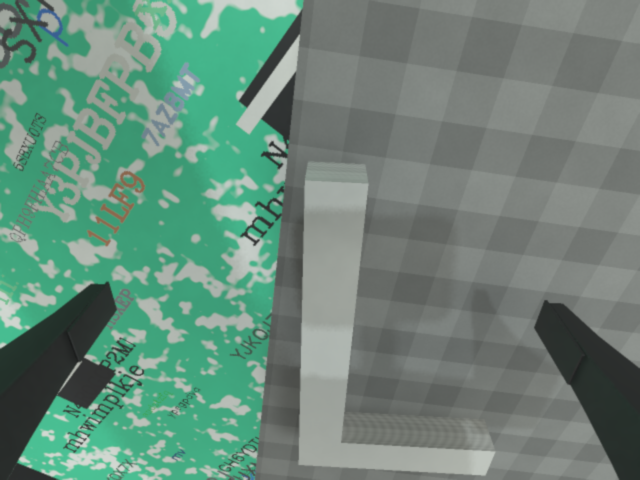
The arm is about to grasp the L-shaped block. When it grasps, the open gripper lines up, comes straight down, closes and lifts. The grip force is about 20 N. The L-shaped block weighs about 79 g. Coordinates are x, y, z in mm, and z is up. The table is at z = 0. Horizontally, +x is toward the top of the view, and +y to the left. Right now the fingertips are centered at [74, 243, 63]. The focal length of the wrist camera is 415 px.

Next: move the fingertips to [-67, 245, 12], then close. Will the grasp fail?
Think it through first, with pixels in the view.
Open fingertips: [221, 446] and [422, 456]
Their height above the table: 12 mm
Way in: a finger hits the L-shaped block at [424, 471].
Answer: Yes.

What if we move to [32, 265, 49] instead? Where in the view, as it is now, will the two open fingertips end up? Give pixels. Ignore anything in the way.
[99, 368] and [419, 382]

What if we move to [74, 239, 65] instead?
[125, 301] and [559, 319]

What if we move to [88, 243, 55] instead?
[113, 234] and [541, 251]

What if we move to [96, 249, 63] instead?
[64, 221] and [537, 240]

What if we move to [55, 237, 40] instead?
[181, 300] and [512, 314]

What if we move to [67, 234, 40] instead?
[182, 271] and [532, 286]
